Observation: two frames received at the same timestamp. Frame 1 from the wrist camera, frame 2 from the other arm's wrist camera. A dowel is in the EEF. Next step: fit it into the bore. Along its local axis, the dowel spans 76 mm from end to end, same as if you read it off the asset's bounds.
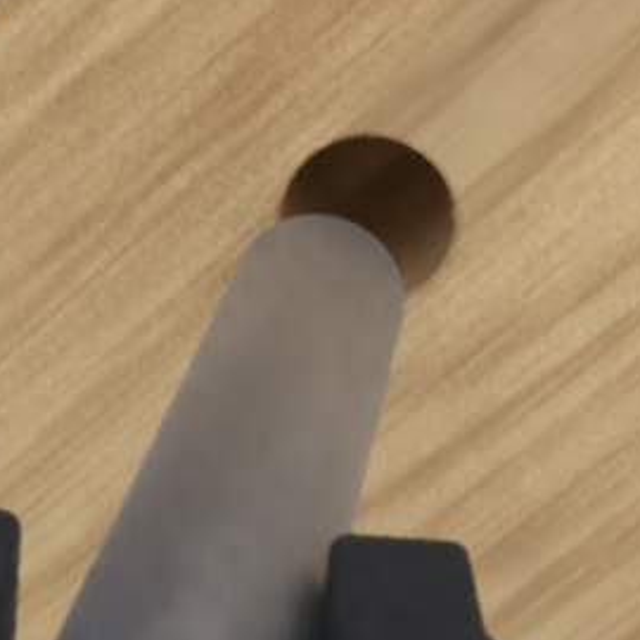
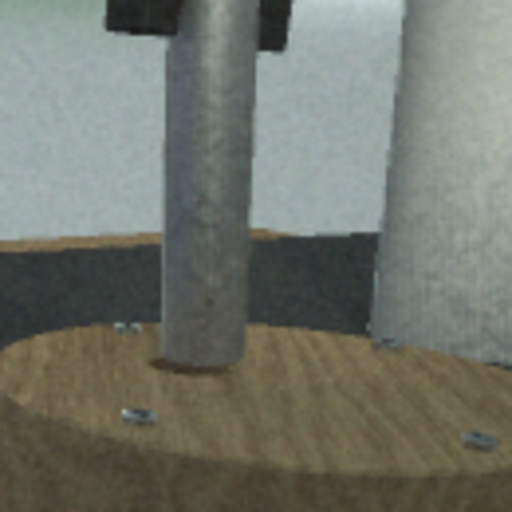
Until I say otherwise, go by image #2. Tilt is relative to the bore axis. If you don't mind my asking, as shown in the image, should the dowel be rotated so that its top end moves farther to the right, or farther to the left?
Its top end should move 3° farther to the right.

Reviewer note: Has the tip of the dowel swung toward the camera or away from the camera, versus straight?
The tip has swung 4° away from the camera.

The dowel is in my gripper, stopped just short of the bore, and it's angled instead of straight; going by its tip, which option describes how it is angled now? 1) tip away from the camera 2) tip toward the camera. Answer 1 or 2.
1

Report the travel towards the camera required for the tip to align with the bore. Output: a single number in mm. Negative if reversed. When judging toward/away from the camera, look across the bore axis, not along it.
-5.9

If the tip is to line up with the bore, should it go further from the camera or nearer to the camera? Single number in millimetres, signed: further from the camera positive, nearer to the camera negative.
5.9
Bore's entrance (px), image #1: (367, 221)
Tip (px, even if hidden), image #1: (319, 292)
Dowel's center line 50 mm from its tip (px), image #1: (200, 625)
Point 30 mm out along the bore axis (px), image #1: (362, 375)
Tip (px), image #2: (202, 359)
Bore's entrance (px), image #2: (190, 365)
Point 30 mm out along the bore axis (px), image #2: (206, 180)
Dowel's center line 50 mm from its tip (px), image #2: (212, 35)
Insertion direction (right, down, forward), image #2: [-0.04, 0.97, 0.23]
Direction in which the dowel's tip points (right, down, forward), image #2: [0.03, 0.96, 0.28]
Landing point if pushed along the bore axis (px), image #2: (200, 374)
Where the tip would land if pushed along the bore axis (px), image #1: (320, 281)

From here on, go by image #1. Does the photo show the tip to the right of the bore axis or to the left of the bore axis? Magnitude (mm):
Left, 3.3 mm

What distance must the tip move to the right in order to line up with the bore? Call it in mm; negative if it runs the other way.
3.3
